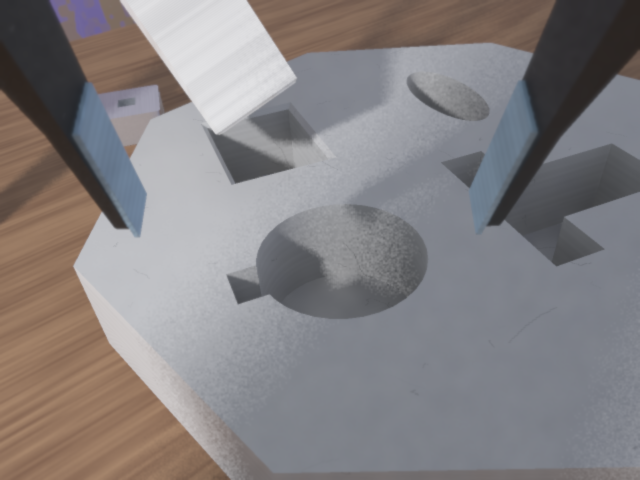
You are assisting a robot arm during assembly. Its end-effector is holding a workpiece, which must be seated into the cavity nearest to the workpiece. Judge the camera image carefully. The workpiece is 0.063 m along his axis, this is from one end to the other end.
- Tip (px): [253, 111]
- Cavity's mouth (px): [264, 139]
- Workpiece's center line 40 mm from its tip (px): [184, 9]
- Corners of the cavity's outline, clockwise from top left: [206, 124], [287, 105], [329, 156], [235, 180]
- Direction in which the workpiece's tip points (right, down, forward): [0.55, 0.79, 0.26]
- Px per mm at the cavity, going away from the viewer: 1.2
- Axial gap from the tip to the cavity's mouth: 20.9 mm
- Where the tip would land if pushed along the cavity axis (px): [261, 161]

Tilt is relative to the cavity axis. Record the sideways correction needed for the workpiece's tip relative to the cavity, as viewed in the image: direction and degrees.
Left, 27°

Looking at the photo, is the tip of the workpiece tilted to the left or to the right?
To the right.

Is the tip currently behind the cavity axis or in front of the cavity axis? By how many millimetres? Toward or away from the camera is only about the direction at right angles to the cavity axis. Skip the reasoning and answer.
In front, 16.8 mm

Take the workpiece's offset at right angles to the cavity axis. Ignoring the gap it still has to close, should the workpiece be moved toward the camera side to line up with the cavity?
No

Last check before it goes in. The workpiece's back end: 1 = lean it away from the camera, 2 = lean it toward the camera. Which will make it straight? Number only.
2

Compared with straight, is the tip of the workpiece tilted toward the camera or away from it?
The tip is tilted 25° toward the camera.

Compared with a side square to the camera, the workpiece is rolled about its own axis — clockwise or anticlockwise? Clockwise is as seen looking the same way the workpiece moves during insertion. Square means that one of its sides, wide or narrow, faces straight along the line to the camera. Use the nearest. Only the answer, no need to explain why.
Anticlockwise
